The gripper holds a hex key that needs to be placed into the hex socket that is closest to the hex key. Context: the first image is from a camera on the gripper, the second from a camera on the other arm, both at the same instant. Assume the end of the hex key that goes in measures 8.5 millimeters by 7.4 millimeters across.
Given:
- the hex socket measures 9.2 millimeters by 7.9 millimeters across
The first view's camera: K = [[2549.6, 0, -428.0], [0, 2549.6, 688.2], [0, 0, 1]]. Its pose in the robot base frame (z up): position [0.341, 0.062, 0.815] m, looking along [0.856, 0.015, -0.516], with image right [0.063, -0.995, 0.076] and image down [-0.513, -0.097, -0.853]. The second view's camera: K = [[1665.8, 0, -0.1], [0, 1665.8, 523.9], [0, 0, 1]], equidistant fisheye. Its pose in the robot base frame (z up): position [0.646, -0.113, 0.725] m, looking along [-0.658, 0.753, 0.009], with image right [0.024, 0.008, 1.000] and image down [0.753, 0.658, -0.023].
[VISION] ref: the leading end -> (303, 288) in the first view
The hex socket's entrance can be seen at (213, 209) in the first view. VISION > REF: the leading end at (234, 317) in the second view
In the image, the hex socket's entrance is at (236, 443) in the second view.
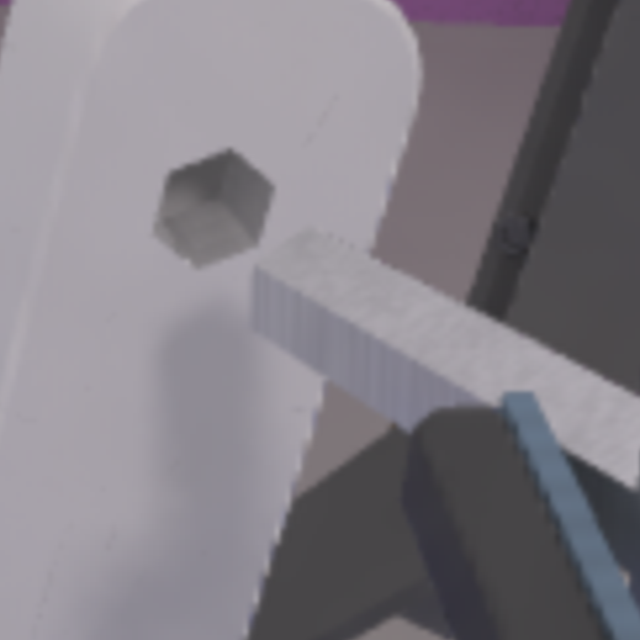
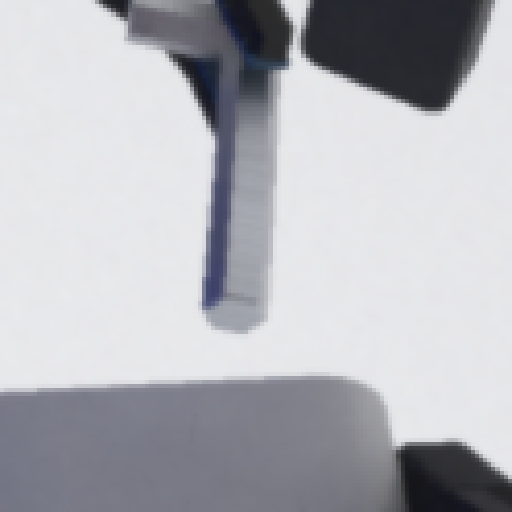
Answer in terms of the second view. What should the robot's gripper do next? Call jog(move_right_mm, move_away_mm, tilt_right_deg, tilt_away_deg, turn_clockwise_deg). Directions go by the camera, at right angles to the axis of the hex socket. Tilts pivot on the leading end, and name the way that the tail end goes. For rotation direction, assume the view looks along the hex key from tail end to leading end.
jog(-1.7, 0.0, -9, 2, 12)
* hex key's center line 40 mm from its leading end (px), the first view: (623, 475)
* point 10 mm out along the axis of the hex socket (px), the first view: (254, 261)
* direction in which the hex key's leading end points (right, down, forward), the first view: [-0.14, -0.38, 0.92]
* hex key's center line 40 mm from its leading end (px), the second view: (249, 87)
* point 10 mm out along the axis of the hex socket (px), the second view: (227, 376)
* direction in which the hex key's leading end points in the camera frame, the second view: [-0.14, 0.85, -0.50]
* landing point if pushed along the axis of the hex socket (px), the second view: (251, 442)
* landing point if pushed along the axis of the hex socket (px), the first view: (222, 187)
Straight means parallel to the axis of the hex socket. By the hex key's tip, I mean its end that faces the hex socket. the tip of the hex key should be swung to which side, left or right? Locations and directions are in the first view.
right
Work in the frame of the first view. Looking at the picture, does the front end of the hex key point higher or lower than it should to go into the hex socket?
lower
